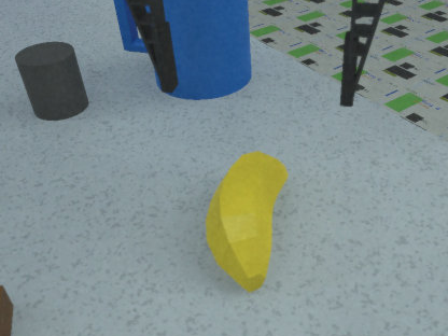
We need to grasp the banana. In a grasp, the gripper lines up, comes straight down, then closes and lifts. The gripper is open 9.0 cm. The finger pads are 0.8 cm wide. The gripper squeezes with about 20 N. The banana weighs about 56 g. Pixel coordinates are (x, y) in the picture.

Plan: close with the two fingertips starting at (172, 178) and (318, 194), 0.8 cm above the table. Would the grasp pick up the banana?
Yes
